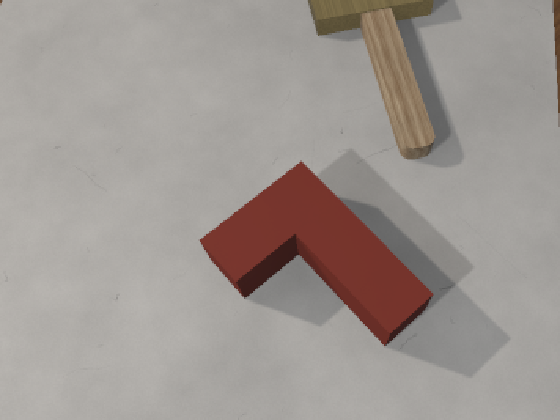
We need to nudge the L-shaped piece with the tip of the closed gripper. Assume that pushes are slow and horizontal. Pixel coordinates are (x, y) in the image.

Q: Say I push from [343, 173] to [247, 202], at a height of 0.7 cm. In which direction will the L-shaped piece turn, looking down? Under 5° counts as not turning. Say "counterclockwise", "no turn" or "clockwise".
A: counterclockwise
